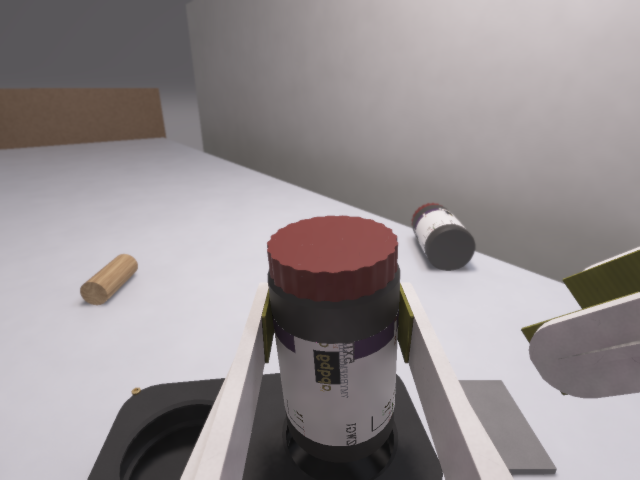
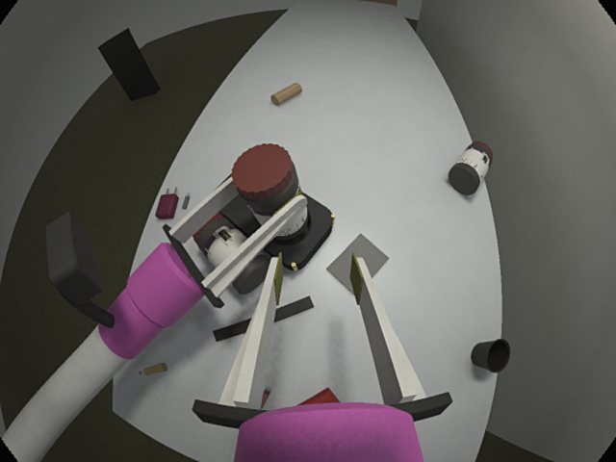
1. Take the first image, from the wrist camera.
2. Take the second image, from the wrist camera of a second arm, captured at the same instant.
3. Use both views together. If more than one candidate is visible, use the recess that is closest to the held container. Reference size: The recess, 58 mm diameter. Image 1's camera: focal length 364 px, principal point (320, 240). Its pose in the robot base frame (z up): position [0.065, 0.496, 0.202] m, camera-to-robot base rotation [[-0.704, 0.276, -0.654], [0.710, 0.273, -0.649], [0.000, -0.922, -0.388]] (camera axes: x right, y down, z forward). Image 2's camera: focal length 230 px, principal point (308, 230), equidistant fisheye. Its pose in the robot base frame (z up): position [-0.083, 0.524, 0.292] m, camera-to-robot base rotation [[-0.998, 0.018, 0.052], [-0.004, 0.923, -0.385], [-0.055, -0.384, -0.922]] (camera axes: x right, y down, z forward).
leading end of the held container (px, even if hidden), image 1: (340, 413)
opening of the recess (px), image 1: (339, 429)
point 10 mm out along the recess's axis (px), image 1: (340, 415)
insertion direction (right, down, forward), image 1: [0.00, 0.92, 0.39]
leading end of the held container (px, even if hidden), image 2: (285, 218)
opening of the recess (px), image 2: (287, 222)
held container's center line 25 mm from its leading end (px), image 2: (280, 208)
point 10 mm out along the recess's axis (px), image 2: (286, 219)
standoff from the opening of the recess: 13 mm
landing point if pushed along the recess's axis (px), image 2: (287, 223)
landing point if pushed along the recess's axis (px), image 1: (339, 430)

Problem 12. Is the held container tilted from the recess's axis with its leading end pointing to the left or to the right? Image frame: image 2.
right

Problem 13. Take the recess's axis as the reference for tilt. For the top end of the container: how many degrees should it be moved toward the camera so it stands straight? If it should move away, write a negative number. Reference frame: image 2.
+2°

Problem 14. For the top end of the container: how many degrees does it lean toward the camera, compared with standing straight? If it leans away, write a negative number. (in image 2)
-2°

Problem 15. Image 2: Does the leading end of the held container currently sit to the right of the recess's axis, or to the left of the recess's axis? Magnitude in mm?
1 mm left
